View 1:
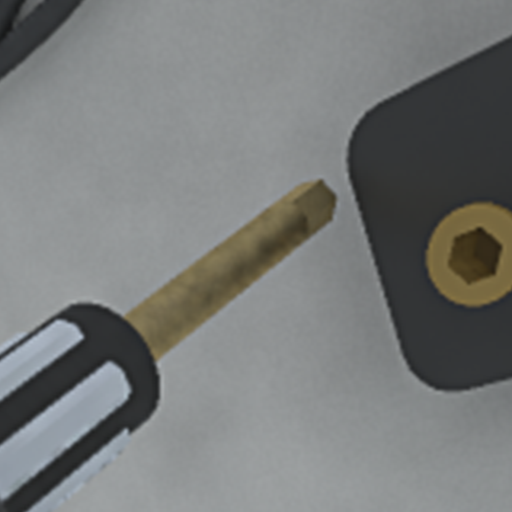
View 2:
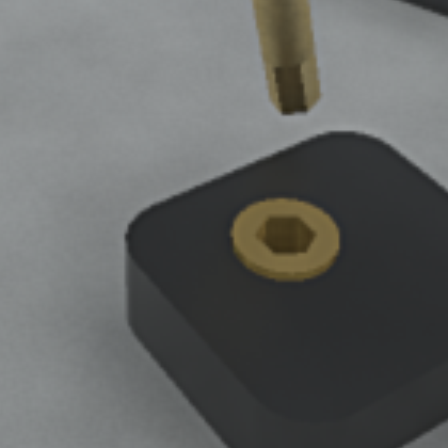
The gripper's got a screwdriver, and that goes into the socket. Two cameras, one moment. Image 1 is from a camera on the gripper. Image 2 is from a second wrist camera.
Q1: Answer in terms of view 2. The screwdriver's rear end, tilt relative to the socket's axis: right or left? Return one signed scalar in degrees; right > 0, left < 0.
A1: -12.0

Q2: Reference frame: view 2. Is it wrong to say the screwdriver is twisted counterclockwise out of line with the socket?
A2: Yes

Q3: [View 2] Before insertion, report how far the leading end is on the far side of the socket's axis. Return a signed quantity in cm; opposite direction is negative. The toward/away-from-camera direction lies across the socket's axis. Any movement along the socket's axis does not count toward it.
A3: 2.61
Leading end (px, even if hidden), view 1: x=317, y=200
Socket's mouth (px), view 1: x=474, y=256
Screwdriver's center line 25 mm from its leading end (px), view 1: x=234, y=265
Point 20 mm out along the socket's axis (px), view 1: x=413, y=281
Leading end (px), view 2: x=295, y=101
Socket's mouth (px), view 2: x=285, y=234
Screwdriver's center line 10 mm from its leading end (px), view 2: x=288, y=50
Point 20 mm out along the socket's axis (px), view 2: x=300, y=119
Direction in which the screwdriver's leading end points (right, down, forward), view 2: [0.21, 0.66, 0.72]
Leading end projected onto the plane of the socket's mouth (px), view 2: x=293, y=120
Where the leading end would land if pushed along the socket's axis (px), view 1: x=329, y=197
